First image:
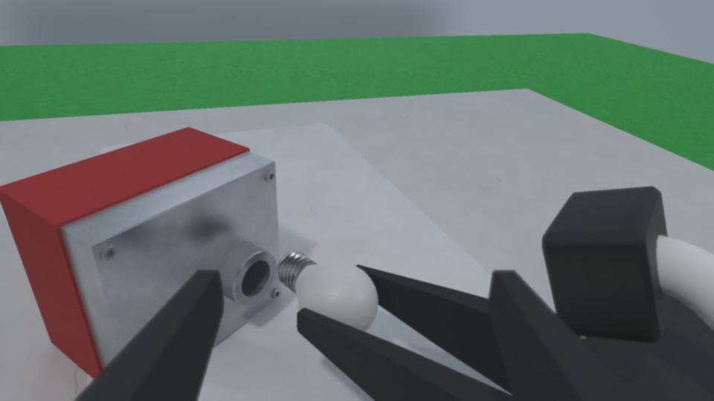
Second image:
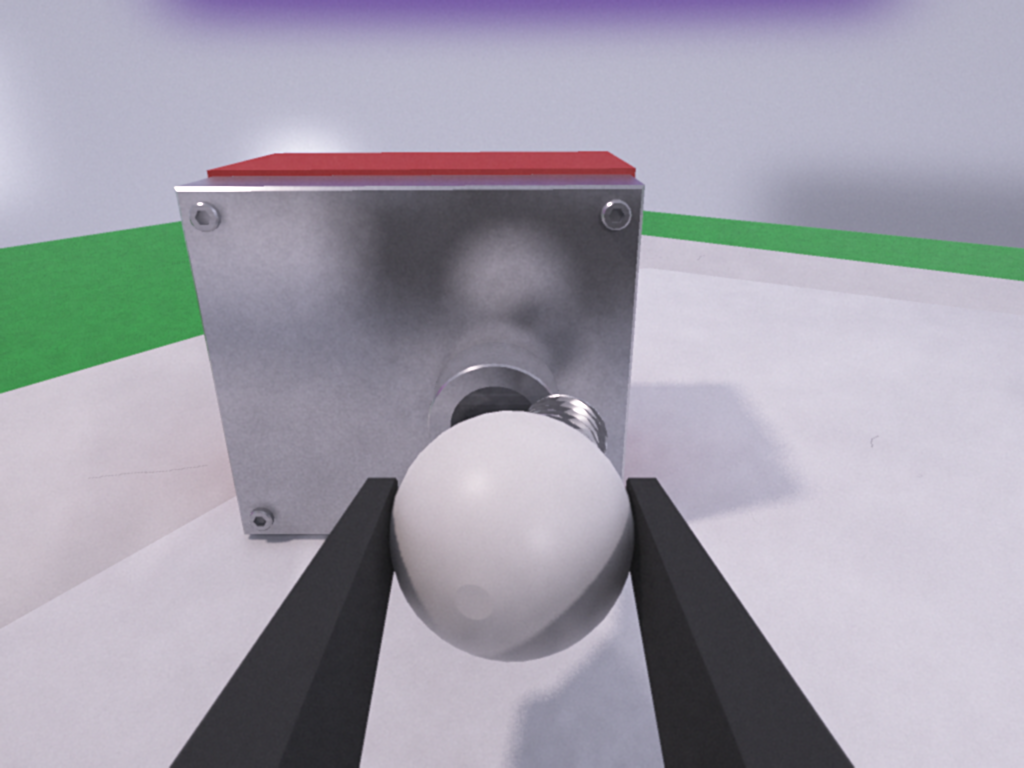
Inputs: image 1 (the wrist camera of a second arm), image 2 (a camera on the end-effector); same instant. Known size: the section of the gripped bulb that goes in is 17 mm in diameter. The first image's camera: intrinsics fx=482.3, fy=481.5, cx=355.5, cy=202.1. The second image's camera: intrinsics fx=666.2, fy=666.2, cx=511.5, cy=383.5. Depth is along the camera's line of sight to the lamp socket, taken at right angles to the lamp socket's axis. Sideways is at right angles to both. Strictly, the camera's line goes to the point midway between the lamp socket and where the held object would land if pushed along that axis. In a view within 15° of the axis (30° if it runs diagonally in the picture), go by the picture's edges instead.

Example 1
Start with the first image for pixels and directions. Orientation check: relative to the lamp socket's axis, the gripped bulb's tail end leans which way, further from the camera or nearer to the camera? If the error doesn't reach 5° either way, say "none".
nearer
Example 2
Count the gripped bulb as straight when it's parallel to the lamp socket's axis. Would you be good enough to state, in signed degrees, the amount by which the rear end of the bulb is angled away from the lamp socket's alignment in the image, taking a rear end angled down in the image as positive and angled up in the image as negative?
+7.1°
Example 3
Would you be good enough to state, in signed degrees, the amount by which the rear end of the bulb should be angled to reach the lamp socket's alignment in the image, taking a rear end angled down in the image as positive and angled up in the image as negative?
-7.1°
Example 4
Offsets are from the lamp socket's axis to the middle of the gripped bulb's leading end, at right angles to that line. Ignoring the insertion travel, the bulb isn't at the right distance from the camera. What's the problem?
It's too far from the camera.
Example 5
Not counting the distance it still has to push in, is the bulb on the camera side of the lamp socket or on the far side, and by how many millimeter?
On the far side, 6.7 mm.
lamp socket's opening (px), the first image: (256, 278)
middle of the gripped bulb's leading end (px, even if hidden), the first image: (290, 266)
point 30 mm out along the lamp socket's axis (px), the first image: (305, 304)
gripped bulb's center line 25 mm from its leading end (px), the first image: (321, 289)
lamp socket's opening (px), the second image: (495, 427)
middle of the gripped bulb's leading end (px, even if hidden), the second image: (564, 434)
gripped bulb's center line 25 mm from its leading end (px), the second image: (532, 492)
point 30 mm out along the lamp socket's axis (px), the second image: (490, 512)
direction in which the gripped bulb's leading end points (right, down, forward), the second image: [0.27, -0.29, 0.92]
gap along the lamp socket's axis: 9.5 mm
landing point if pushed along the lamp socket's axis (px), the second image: (561, 412)
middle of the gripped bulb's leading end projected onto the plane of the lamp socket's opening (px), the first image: (275, 259)
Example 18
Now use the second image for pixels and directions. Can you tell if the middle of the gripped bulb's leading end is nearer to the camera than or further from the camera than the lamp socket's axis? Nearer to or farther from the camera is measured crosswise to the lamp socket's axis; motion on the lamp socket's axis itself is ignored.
nearer
